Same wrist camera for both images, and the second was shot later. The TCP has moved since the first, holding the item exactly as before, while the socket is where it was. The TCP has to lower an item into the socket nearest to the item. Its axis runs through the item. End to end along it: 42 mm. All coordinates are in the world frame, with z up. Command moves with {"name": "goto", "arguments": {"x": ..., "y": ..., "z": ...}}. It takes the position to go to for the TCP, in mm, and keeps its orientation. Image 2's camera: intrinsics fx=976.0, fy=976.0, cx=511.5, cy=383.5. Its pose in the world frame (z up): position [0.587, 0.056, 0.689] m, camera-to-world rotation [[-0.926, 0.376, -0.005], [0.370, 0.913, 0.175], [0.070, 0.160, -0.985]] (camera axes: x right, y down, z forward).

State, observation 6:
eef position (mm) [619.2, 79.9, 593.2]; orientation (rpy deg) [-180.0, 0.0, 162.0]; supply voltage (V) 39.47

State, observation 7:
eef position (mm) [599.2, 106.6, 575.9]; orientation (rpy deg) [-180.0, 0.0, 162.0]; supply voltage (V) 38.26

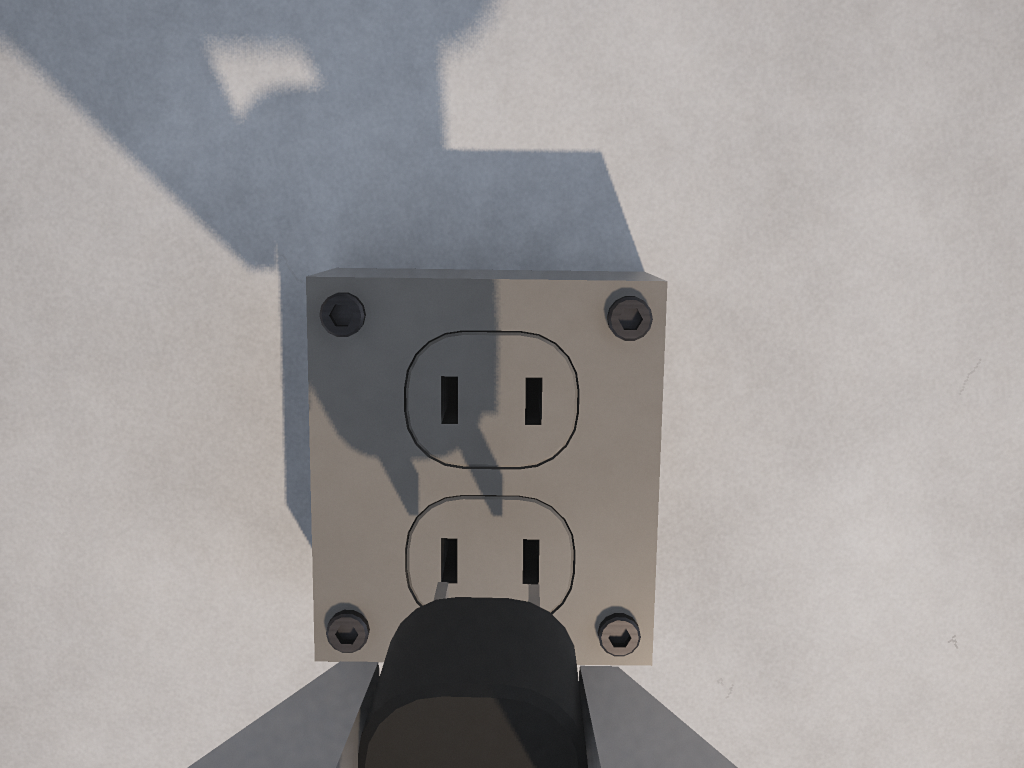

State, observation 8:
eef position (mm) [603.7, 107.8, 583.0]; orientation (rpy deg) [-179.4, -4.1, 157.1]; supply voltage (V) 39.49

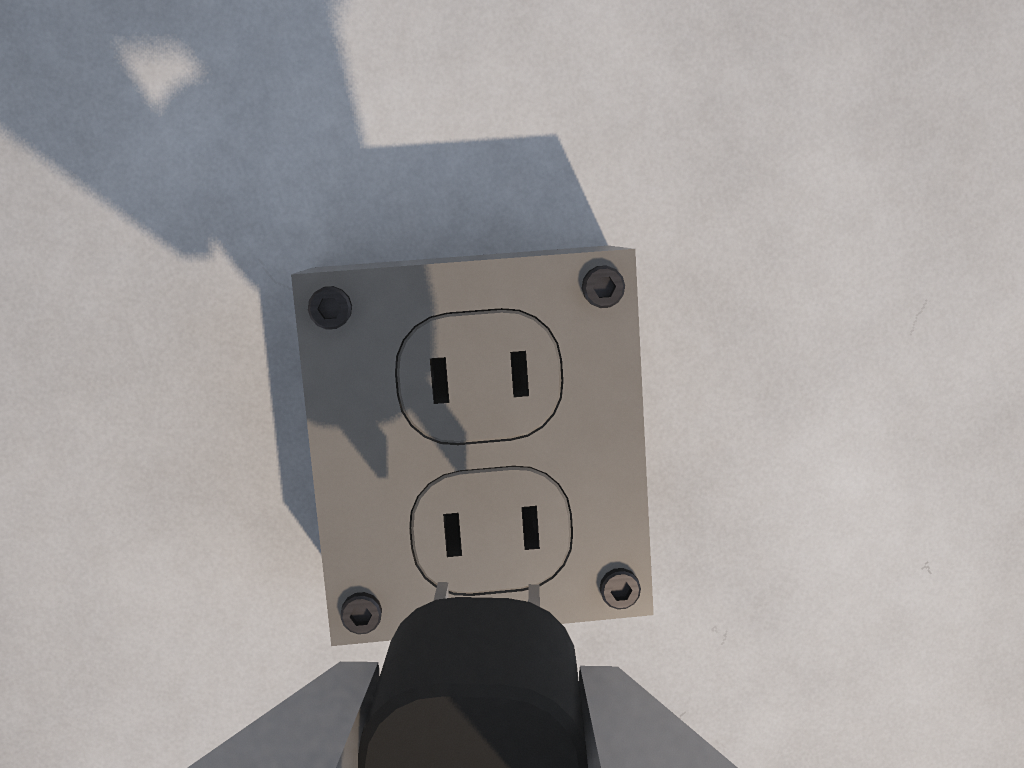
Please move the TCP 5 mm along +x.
{"name": "goto", "arguments": {"x": 608.7, "y": 107.8, "z": 583.0}}
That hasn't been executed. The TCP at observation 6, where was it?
[619.2, 79.9, 593.2]
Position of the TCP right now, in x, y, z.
[603.7, 107.8, 583.0]
